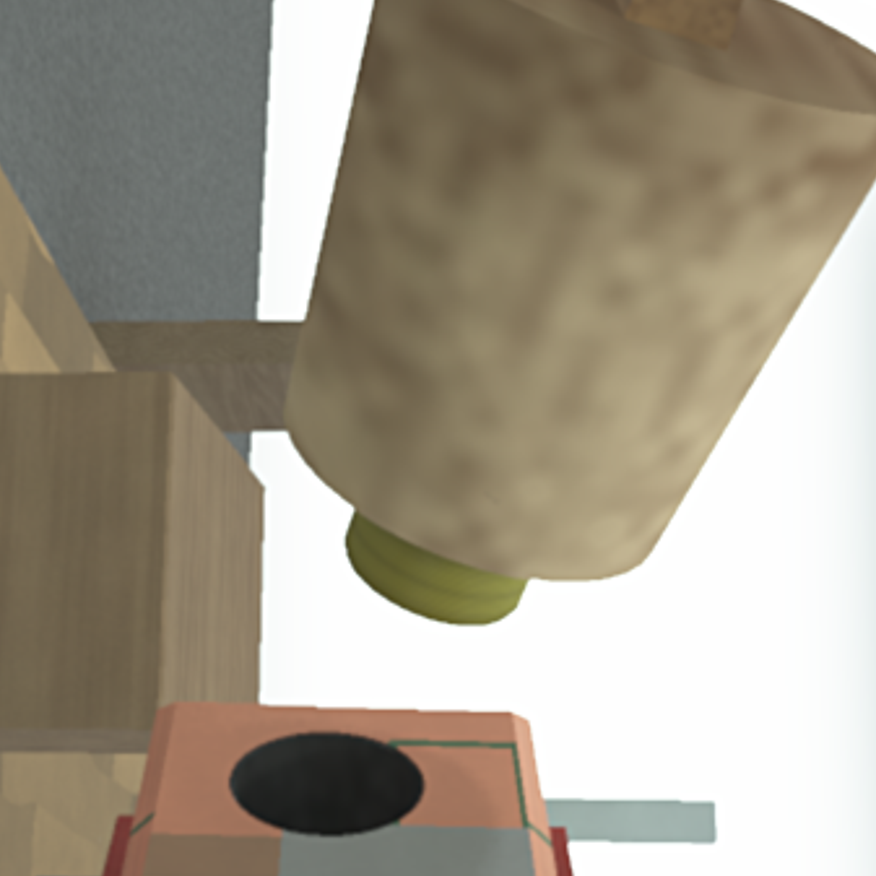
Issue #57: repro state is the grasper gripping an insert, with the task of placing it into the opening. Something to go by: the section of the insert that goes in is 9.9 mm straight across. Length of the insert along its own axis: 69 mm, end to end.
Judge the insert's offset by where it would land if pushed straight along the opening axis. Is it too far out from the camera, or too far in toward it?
Too far out from the camera, 0.8 mm.

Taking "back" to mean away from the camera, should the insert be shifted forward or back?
forward

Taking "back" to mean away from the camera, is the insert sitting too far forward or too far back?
too far back

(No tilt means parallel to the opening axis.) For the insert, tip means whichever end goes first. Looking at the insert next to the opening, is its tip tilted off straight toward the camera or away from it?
Its tip is tilted off away from the camera.

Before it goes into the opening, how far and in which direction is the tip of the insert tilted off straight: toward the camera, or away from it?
6° away from the camera

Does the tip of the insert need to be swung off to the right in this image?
Yes.

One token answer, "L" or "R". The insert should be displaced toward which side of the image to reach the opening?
L
